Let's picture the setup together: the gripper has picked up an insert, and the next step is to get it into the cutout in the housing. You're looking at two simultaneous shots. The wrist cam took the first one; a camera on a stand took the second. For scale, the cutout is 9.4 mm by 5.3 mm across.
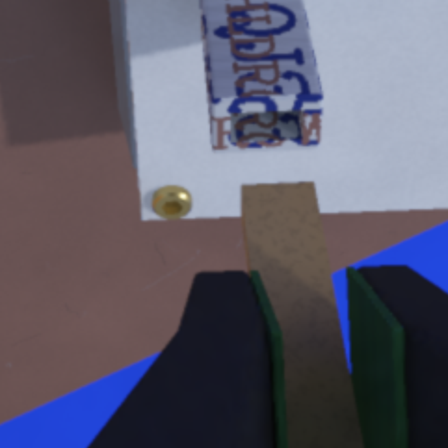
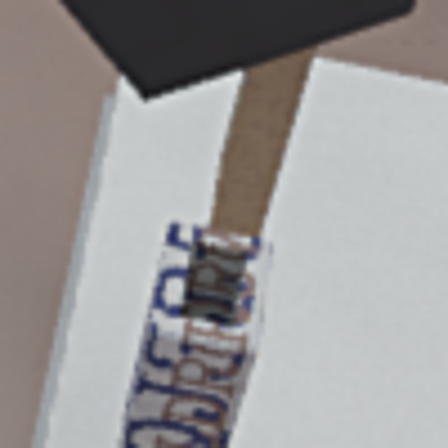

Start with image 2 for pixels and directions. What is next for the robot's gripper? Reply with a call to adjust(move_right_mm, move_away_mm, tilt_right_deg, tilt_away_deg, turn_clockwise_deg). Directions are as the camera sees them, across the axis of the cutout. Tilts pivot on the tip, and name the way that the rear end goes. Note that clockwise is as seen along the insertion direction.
adjust(-0.2, 0.0, 0, 0, 0)
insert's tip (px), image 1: (276, 192)
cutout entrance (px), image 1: (266, 126)
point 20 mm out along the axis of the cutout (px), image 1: (284, 246)
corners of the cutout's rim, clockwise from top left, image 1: (230, 113), (304, 109), (302, 139), (230, 142)
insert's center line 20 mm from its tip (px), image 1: (297, 330)
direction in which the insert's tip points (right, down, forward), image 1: [0.02, -0.66, 0.75]
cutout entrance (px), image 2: (213, 283)
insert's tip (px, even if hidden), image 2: (238, 200)
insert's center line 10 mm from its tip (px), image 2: (261, 121)
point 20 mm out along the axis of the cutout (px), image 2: (254, 132)
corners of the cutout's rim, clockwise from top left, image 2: (191, 240), (247, 251), (236, 328), (178, 316)
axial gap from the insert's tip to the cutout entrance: 11.4 mm
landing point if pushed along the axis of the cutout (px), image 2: (216, 283)
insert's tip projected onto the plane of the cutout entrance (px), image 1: (266, 127)

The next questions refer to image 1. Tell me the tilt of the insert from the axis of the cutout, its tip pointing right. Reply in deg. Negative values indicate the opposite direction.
0

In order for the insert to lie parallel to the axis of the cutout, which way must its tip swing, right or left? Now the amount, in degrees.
0°
